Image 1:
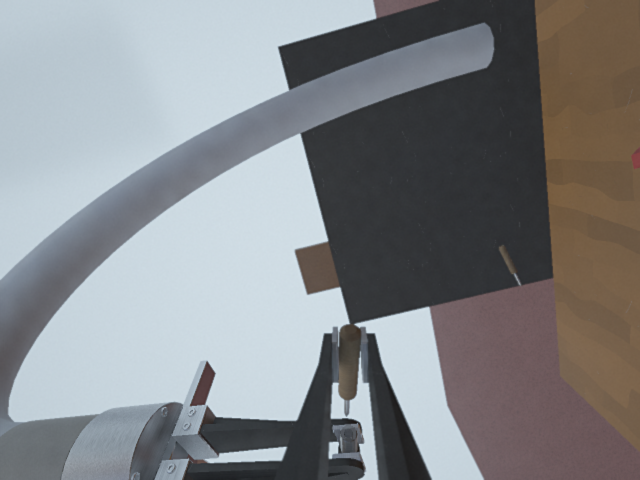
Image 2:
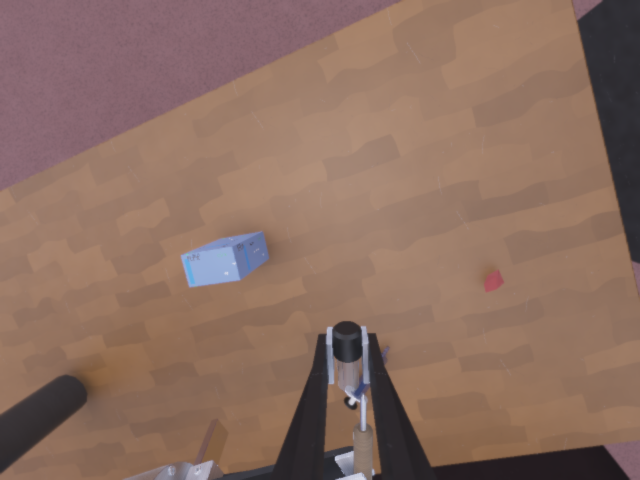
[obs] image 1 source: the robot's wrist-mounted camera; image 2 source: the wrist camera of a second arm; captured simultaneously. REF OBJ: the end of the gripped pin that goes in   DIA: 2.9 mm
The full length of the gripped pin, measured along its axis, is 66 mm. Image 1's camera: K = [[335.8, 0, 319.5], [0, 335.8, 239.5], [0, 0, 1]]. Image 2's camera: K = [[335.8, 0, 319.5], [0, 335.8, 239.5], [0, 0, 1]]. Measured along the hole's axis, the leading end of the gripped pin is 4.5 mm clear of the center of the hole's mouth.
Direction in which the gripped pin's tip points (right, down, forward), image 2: [-0.05, -0.91, -0.40]
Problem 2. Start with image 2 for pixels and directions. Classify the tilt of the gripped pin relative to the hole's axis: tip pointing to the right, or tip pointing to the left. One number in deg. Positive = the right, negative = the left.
0.8
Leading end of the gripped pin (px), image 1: (346, 416)
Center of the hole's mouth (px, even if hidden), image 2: (348, 384)
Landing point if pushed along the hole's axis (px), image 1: (346, 421)
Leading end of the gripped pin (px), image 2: (363, 394)
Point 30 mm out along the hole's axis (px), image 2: (350, 435)
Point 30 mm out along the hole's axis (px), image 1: (347, 399)
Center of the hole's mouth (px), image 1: (348, 433)
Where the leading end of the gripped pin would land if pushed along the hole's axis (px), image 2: (363, 386)
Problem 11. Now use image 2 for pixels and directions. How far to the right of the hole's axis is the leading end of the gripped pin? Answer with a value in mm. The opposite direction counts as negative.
6
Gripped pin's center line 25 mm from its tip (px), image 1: (347, 388)
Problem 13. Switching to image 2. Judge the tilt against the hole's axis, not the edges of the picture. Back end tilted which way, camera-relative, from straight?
Away from the camera.
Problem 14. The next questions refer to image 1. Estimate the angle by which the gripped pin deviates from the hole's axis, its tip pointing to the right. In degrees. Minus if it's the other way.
-2.5
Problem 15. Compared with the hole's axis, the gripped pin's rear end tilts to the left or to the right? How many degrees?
2.5° right
